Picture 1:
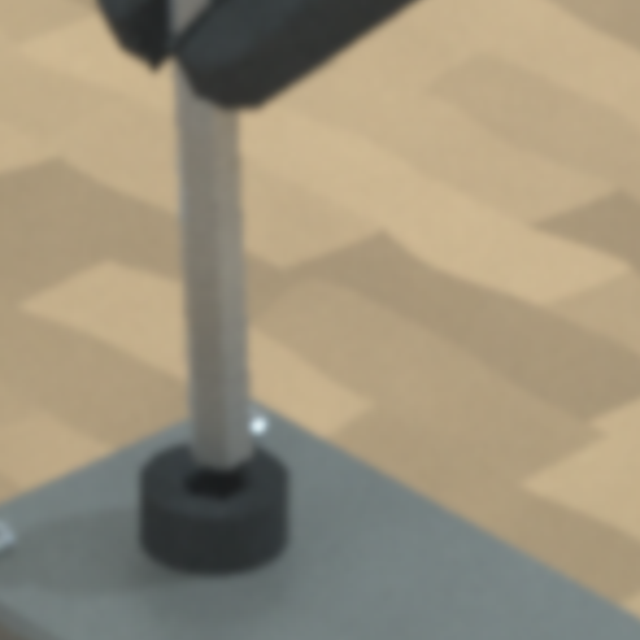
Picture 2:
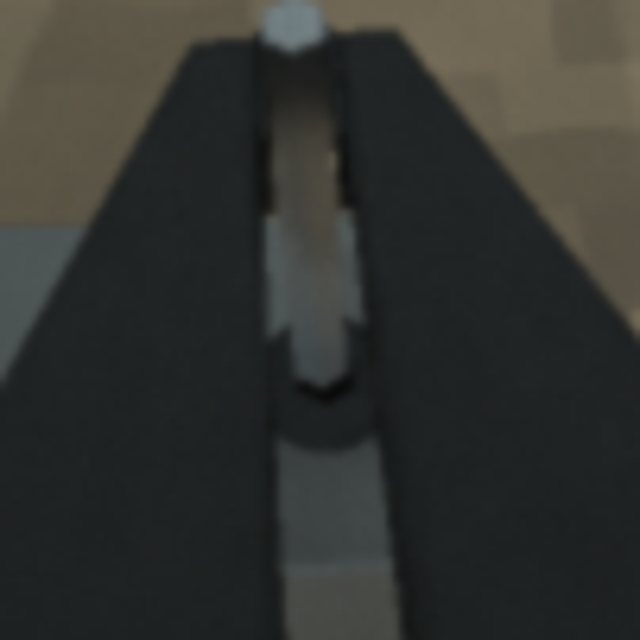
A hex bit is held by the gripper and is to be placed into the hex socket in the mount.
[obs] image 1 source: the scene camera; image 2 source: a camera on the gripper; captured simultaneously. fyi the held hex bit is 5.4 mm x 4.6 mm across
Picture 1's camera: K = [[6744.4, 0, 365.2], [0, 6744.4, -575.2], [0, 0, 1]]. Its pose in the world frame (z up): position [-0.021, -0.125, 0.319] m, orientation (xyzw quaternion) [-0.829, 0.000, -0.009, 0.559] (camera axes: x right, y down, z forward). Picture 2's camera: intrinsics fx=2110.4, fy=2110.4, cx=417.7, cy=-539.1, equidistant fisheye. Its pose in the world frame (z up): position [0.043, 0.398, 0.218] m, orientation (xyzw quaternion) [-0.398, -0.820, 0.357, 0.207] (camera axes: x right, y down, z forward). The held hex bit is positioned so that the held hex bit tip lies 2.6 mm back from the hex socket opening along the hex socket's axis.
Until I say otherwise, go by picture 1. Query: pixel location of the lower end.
[221, 452]
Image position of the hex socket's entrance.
[214, 477]
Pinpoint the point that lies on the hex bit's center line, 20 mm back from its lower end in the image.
[212, 248]
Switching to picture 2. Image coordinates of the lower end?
[320, 363]
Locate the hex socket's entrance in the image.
[326, 372]
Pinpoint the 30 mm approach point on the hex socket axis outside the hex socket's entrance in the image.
[333, 225]
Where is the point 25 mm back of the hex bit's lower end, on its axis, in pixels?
[308, 216]
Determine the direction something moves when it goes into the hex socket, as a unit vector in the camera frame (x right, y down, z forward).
[-0.06, 0.75, 0.66]
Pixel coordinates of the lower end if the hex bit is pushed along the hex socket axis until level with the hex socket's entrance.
[319, 374]
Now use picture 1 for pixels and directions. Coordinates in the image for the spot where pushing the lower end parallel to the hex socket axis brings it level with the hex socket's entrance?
[221, 480]
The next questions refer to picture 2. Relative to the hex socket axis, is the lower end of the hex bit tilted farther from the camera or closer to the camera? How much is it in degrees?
5° closer
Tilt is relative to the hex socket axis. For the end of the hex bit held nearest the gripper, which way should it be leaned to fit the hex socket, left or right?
right
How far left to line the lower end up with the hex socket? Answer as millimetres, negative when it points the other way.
-0.6
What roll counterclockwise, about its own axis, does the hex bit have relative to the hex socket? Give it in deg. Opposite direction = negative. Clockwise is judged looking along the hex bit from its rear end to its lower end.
0
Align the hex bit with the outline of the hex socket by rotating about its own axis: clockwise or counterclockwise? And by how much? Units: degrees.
0°
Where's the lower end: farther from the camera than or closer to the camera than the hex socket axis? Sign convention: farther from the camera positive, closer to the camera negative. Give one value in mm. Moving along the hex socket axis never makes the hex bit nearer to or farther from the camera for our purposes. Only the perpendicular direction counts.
-0.3
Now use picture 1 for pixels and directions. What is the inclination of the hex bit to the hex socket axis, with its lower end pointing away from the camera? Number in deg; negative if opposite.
6
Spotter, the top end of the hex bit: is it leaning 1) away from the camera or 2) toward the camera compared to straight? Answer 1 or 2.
2
